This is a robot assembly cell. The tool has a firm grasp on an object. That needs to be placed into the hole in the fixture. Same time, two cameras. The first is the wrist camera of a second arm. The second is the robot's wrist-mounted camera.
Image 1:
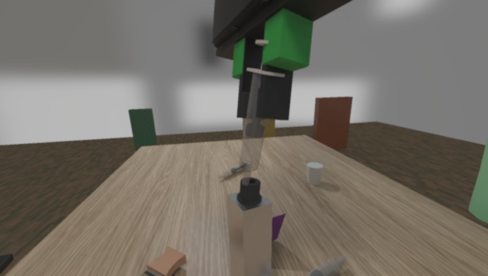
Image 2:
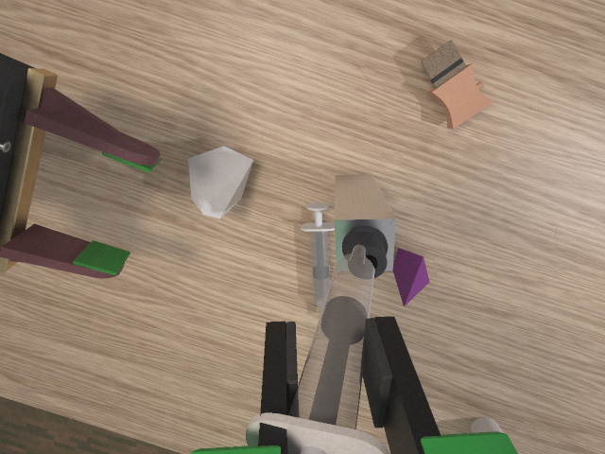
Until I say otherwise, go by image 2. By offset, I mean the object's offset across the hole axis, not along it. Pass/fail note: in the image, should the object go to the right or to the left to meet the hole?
To the right
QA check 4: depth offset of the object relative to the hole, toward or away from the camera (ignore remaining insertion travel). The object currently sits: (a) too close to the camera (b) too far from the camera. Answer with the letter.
a
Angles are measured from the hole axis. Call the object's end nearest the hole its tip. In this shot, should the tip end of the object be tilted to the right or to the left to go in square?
It should be tilted to the left.
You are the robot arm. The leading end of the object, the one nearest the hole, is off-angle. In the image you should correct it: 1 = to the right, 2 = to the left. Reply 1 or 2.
2
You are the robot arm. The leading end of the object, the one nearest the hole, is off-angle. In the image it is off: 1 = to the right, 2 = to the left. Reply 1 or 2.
1
